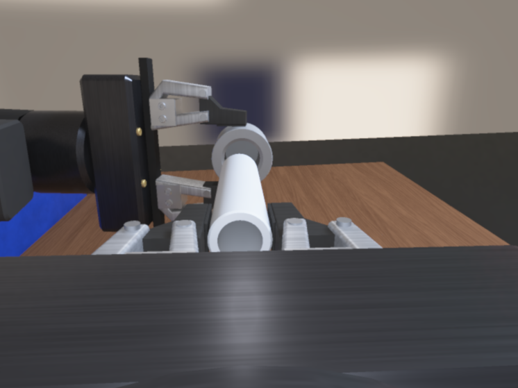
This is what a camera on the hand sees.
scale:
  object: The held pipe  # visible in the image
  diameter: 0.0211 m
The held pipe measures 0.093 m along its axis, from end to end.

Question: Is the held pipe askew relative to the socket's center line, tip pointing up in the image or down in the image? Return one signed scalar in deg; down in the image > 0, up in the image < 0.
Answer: 0
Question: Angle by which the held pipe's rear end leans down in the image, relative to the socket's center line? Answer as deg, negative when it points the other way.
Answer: 0
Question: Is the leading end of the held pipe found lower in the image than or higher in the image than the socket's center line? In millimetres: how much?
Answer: 2.3 mm lower
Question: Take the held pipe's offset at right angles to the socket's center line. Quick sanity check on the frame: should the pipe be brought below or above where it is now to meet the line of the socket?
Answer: Above
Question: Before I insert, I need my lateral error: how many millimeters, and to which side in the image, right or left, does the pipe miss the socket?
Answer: 2.0 mm, left
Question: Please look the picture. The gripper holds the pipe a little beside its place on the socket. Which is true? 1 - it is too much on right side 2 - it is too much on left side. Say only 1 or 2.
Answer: 2
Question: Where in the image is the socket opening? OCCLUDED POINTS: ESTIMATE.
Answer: (242, 159)
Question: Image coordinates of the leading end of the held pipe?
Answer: (239, 171)
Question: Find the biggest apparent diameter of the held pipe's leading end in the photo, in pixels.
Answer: 36
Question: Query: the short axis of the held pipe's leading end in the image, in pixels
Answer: 35
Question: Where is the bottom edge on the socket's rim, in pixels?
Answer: (242, 176)
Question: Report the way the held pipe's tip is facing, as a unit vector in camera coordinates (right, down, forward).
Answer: [-0.06, -0.28, 0.96]
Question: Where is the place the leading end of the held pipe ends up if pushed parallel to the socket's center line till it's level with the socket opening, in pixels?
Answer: (239, 162)
